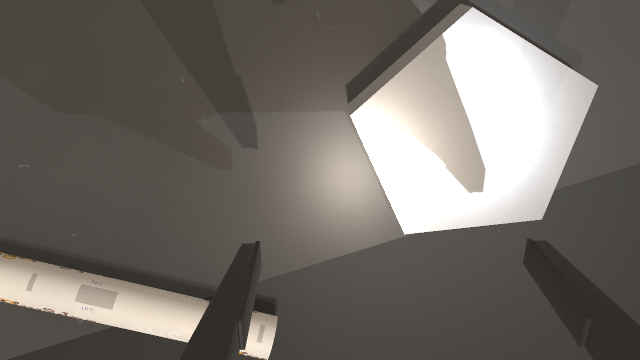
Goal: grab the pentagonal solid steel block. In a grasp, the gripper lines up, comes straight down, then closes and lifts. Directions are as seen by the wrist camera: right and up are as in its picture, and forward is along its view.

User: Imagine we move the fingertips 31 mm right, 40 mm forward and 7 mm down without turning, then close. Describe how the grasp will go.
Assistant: The fingers miss it, and close on air.

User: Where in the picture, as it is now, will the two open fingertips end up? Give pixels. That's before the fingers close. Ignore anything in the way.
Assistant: [362, 257] and [565, 255]

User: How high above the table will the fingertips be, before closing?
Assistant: 8 mm

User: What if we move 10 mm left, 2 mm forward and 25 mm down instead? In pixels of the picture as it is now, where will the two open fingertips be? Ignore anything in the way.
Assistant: [224, 343] and [485, 341]
